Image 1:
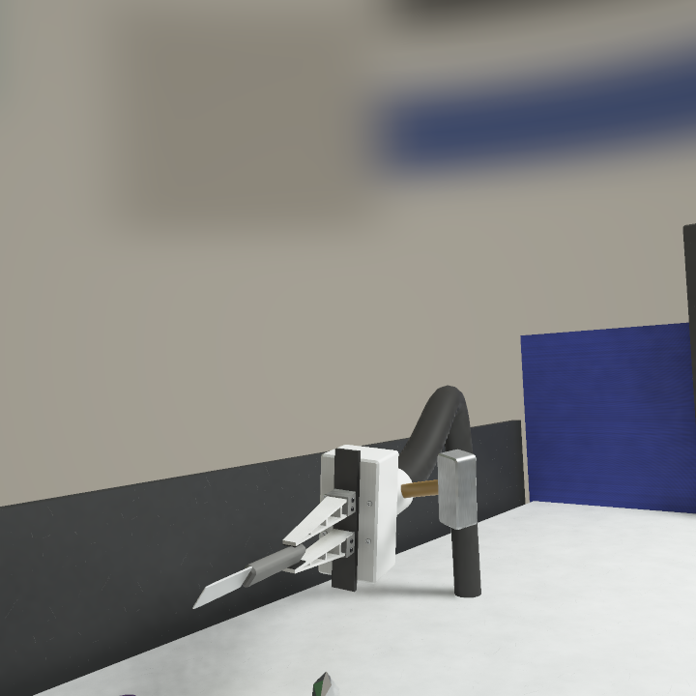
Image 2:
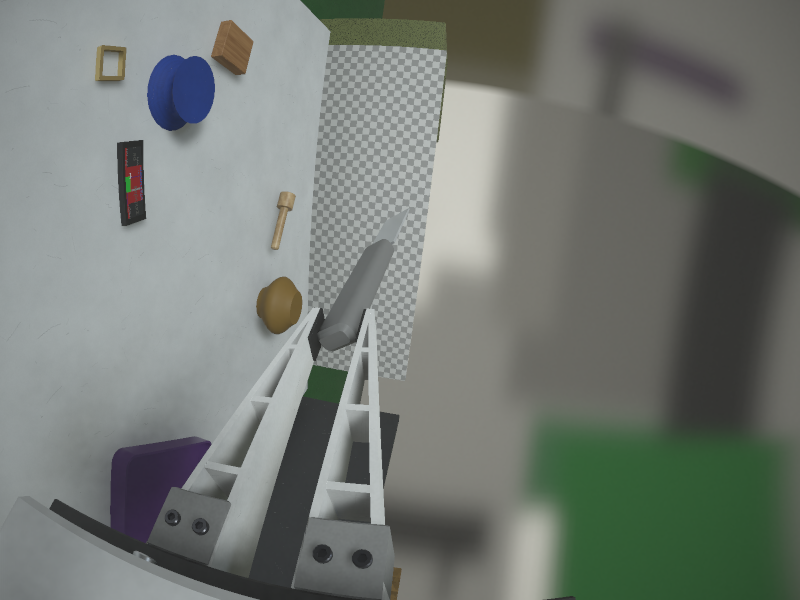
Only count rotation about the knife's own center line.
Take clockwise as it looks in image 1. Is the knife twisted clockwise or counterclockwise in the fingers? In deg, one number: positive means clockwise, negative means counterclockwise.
31
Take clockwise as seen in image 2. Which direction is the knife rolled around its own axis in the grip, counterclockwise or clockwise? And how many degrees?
Counterclockwise, 31 deg
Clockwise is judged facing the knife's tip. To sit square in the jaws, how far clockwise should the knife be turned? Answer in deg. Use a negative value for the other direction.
-31
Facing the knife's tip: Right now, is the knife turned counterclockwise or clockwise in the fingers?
Clockwise
